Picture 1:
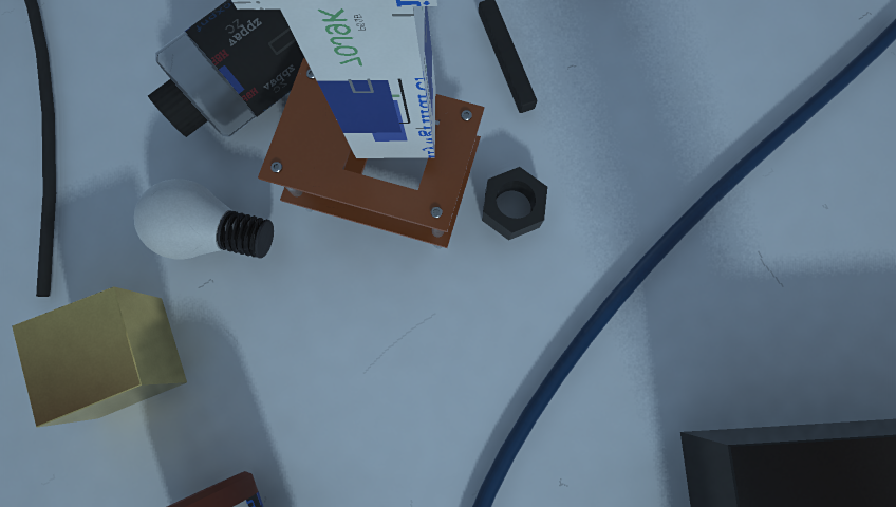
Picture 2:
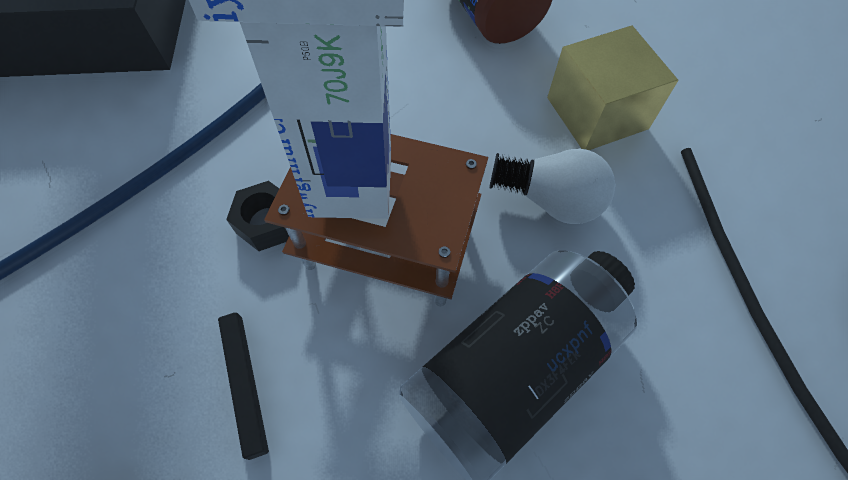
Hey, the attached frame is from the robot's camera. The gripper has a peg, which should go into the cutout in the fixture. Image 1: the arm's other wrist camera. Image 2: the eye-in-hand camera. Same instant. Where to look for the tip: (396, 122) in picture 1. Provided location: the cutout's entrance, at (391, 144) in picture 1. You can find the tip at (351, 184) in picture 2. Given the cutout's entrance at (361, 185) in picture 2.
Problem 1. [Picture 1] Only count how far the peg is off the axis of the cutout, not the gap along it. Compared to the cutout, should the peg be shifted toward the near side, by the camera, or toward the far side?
Toward the near side, 4.2 mm.

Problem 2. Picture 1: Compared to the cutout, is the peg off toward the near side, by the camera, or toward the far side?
Toward the far side, 4.2 mm.

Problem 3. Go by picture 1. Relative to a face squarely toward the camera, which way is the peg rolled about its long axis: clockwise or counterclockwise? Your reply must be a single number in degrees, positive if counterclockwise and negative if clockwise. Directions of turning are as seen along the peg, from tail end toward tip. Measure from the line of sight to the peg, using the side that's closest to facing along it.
-16

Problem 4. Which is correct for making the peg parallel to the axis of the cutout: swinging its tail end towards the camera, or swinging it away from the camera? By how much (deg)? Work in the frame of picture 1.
towards, 1°

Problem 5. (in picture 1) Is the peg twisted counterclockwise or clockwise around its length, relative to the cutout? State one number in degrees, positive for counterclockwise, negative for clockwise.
16

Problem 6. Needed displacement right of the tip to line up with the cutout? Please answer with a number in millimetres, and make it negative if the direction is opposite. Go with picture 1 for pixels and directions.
-3.4

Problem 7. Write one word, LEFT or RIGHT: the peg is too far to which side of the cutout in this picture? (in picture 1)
RIGHT

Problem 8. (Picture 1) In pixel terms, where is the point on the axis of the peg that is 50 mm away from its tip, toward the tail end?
(372, 36)

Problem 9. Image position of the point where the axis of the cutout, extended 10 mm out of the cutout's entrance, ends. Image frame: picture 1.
(388, 132)

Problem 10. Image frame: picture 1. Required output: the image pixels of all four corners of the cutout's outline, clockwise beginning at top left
(366, 99), (440, 119), (417, 190), (342, 169)

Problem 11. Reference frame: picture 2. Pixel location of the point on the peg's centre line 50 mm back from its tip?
(333, 84)

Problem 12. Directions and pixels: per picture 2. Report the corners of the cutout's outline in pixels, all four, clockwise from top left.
(338, 146), (409, 163), (385, 226), (311, 207)

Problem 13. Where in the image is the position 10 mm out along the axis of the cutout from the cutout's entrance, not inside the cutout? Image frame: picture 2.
(358, 169)

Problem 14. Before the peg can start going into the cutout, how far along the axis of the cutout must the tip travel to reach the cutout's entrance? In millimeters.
7.6 mm

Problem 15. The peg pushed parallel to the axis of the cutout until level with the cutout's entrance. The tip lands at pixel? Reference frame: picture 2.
(354, 196)

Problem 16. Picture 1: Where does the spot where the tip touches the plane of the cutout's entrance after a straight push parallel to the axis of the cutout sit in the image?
(398, 131)
